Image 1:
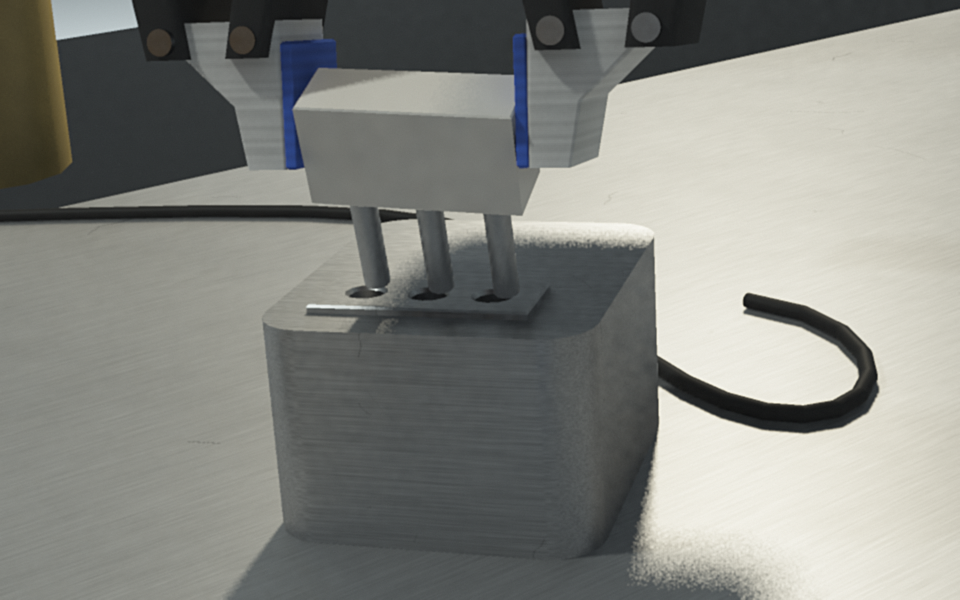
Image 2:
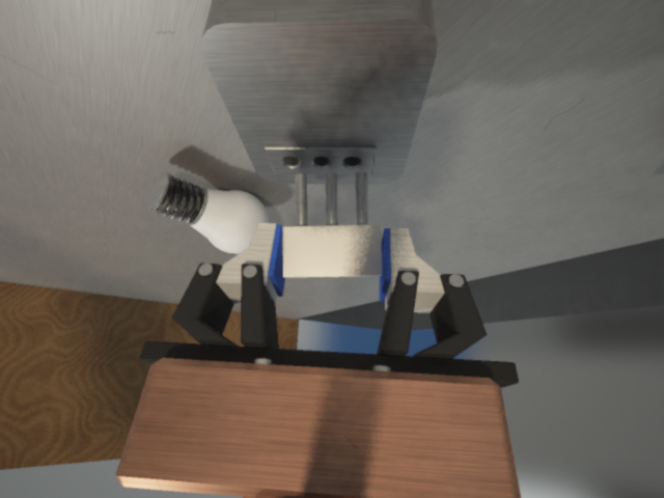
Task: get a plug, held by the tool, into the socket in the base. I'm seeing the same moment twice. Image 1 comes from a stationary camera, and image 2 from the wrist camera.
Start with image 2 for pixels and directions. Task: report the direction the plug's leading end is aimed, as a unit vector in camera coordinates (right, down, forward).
[-0.02, -1.00, 0.02]
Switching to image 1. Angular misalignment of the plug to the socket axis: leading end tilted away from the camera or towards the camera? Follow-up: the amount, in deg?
Away, 20°
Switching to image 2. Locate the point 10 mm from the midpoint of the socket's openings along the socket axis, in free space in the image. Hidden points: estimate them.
[320, 184]
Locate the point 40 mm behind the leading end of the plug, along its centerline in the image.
[333, 275]
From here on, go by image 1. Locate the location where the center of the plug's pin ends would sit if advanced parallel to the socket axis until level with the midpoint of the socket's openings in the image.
[442, 300]
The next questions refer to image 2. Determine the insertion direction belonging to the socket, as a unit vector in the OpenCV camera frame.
[0.04, -0.93, 0.36]
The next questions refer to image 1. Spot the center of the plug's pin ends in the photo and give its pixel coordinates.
[441, 285]
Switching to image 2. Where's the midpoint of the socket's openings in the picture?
[321, 162]
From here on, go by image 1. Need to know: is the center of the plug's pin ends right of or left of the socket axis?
Right
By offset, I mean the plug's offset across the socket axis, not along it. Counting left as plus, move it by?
2 mm
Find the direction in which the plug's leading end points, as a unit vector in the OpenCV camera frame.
[0.11, 0.78, 0.61]
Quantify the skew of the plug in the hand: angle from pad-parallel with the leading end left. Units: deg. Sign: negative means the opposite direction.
3
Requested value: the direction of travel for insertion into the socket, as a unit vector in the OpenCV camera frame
[0.06, 0.95, 0.31]
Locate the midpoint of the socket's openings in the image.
[429, 293]
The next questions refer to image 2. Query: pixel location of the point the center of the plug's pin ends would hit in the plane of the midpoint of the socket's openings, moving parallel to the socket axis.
[331, 168]
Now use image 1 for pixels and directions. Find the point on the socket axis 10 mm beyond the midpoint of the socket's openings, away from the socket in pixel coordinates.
[425, 240]
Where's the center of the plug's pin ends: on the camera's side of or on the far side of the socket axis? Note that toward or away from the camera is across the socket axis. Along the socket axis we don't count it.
Camera's side
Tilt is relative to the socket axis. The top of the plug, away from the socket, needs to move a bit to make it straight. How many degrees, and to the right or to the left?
4° to the right
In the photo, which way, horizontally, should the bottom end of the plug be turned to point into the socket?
Left
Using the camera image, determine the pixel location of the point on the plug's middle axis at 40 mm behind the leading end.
[411, 92]
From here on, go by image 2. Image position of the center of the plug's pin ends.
[331, 174]
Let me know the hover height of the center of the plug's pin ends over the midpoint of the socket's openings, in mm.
3 mm
